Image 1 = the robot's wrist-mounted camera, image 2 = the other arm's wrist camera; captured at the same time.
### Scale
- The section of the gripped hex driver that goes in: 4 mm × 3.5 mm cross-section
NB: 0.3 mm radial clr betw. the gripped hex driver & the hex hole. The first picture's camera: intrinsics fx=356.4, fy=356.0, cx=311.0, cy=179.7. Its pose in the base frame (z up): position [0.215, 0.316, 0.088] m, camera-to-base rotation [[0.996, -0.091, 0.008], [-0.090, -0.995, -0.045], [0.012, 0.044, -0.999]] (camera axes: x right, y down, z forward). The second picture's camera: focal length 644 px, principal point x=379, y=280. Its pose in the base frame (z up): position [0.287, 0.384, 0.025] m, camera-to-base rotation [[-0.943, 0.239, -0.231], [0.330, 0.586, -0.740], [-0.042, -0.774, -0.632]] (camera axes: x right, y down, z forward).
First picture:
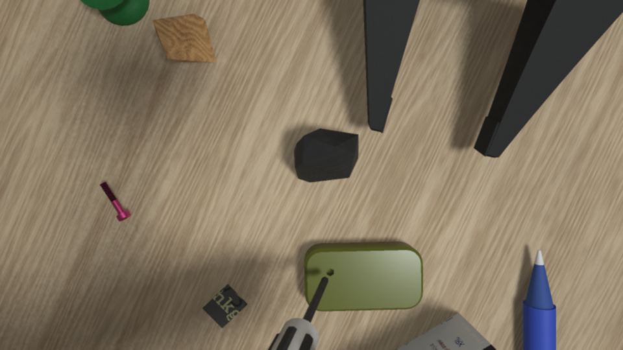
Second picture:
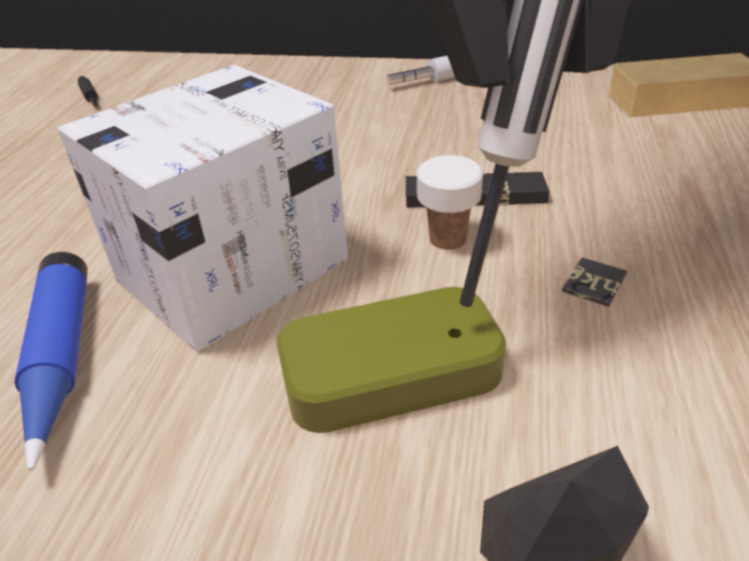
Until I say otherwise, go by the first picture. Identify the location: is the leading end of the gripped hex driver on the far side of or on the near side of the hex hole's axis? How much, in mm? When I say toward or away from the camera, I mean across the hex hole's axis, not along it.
far side, 0.3 mm
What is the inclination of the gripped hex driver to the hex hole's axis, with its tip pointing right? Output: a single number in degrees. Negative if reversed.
17.2
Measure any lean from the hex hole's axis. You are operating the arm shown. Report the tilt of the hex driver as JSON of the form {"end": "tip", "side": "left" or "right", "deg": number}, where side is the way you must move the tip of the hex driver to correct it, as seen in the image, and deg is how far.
{"end": "tip", "side": "left", "deg": 17.2}
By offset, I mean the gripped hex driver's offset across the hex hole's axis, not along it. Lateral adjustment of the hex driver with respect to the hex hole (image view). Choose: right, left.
Right
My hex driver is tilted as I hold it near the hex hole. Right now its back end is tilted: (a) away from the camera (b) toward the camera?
a
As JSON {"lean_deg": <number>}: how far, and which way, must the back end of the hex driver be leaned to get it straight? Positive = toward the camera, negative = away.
{"lean_deg": 7.9}
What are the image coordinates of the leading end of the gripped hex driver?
x=325, y=279
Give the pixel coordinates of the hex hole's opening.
x=330, y=272
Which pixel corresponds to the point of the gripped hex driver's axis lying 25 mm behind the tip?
x=313, y=304
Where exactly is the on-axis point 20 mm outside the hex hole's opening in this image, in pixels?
x=332, y=283
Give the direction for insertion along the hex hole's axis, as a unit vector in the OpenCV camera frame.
[-0.01, -0.04, 1.00]
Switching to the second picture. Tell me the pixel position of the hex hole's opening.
x=454, y=333
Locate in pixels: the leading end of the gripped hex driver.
x=465, y=304
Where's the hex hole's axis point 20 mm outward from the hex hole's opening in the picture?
x=457, y=283
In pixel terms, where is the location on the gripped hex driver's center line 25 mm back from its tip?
x=485, y=228
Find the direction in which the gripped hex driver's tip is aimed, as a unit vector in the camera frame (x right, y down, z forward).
[-0.18, 0.89, 0.42]
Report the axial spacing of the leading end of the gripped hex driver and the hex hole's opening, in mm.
10.1 mm
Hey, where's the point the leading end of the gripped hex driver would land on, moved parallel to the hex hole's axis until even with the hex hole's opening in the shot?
x=464, y=329
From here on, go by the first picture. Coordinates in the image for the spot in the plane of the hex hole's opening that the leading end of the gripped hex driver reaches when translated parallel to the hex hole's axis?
x=324, y=273
